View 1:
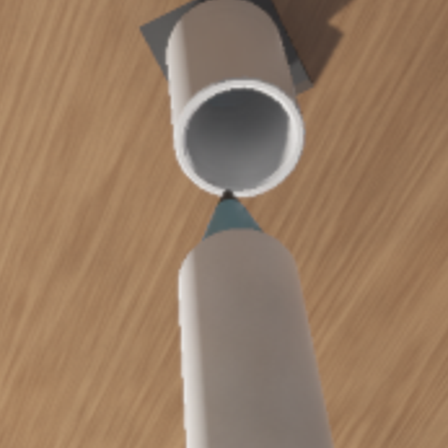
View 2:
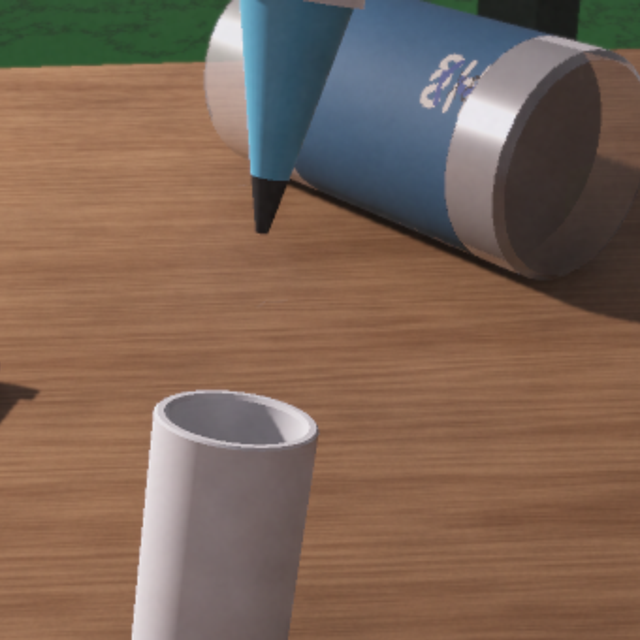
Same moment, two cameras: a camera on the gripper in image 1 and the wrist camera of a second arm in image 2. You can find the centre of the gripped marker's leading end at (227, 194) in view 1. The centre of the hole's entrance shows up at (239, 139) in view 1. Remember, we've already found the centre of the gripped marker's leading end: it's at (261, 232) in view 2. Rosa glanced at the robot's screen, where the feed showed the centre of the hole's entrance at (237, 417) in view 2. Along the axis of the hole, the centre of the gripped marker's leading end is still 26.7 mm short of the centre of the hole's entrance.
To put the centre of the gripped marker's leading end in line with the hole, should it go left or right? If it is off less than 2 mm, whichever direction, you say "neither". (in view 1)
Right
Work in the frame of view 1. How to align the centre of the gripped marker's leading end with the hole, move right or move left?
Right
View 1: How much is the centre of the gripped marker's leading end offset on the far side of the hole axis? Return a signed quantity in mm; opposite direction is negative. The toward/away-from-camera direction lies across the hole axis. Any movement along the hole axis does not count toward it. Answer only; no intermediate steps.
-2.7
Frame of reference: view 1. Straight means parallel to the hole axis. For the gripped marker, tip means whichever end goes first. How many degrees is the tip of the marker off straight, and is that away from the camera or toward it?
2.0°, away from the camera
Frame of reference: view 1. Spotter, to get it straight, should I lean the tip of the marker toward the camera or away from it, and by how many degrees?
Toward the camera, 2.0°
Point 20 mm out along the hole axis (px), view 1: (248, 186)
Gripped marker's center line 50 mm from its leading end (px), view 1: (246, 342)
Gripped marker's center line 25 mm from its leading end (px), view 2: (288, 51)
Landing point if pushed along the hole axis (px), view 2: (240, 407)
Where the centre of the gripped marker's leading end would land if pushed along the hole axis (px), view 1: (217, 130)
